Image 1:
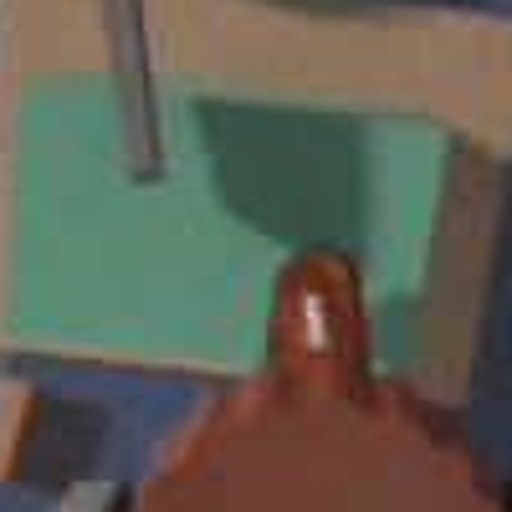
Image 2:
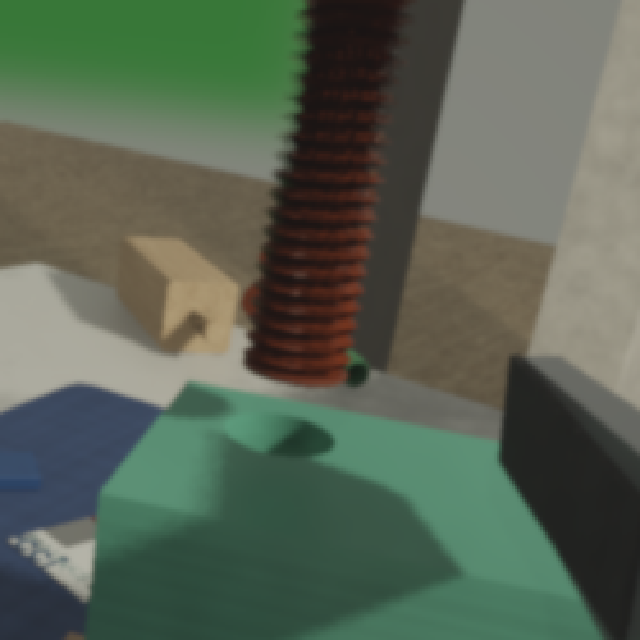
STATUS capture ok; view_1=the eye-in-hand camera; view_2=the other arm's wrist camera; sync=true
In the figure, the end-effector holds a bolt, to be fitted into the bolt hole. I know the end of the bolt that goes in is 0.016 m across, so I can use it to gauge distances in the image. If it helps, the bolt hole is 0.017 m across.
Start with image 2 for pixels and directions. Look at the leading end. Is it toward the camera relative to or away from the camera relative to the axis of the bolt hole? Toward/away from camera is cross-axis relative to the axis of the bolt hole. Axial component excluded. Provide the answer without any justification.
toward
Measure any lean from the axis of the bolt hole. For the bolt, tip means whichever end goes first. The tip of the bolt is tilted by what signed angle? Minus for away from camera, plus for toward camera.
+4°
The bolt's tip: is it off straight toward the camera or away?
Toward, by 4°.
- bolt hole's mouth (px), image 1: (319, 291)
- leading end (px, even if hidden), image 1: (317, 292)
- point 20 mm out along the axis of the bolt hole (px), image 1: (319, 317)
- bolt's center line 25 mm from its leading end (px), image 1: (317, 337)
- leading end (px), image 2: (293, 372)
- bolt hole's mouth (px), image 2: (279, 433)
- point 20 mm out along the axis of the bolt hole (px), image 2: (301, 307)
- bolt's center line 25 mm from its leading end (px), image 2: (322, 200)
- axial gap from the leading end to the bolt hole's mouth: 11 mm
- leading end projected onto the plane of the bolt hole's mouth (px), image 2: (281, 439)
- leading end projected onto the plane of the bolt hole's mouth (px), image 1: (317, 279)
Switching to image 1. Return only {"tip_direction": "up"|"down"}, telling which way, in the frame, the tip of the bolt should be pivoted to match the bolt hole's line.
{"tip_direction": "down"}
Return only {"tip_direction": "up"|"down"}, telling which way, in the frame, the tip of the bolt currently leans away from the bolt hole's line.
{"tip_direction": "up"}
